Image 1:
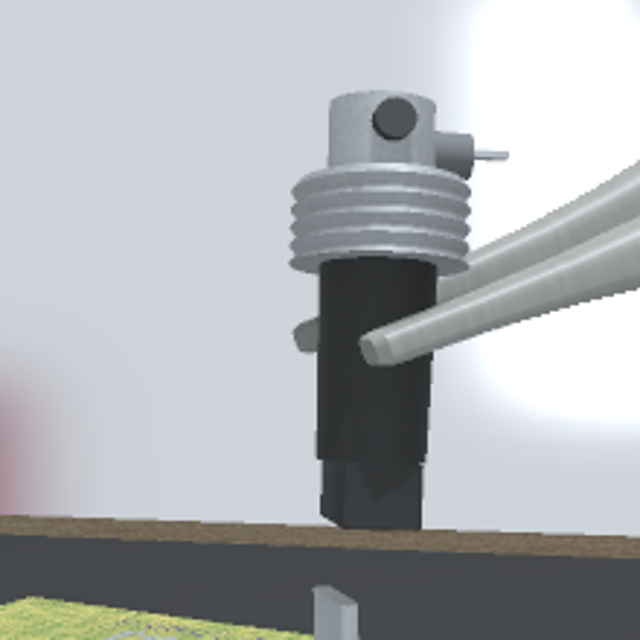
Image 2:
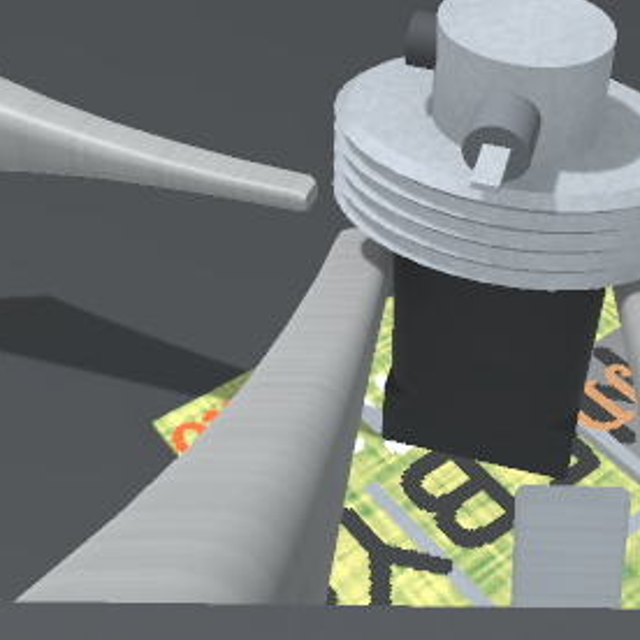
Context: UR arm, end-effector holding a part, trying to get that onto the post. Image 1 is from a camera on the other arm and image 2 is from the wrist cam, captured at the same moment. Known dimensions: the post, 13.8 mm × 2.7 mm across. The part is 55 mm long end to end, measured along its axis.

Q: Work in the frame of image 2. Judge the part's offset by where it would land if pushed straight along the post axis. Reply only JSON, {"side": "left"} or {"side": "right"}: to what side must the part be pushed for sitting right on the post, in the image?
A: {"side": "right"}
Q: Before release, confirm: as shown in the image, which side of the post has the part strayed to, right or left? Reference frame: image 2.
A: Left
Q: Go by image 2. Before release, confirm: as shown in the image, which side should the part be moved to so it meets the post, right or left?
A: Right
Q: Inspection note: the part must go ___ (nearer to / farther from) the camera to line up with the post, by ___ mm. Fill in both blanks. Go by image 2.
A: Farther from, 1.4 mm
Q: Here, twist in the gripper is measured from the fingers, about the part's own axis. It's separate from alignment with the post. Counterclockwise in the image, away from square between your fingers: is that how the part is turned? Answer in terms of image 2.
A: No
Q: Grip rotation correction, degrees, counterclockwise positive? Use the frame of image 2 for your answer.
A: +11.1°
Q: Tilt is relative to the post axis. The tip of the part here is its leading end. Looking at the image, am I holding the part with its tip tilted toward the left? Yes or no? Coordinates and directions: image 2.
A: Yes
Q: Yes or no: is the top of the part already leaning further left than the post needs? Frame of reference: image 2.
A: no
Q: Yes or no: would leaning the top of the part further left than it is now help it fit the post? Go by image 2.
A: yes
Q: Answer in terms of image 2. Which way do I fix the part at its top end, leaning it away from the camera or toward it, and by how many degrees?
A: Away from the camera, 4.2°
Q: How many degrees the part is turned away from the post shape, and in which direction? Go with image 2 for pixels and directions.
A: 10.8° clockwise
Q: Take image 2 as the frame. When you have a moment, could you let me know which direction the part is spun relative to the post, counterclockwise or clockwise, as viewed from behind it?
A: Clockwise
